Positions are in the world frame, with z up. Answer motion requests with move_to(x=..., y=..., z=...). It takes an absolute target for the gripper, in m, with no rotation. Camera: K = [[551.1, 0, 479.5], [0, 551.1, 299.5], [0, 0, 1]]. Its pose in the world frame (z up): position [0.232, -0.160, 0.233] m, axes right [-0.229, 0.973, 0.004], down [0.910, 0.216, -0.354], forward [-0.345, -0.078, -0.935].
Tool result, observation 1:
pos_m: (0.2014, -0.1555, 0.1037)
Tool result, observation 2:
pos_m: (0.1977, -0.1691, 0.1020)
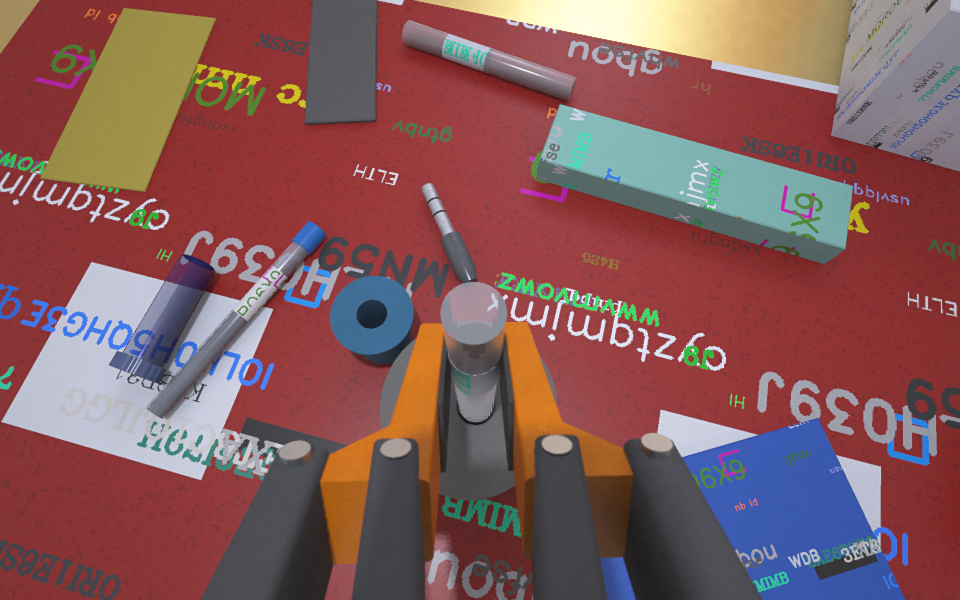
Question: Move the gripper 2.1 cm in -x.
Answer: move_to(x=0.1767, y=-0.1691, z=0.1020)
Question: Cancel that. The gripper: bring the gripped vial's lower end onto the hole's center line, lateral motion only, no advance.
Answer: move_to(x=0.1980, y=-0.1692, z=0.1020)
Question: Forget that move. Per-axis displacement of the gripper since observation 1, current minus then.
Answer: (-0.0037, -0.0136, -0.0017)
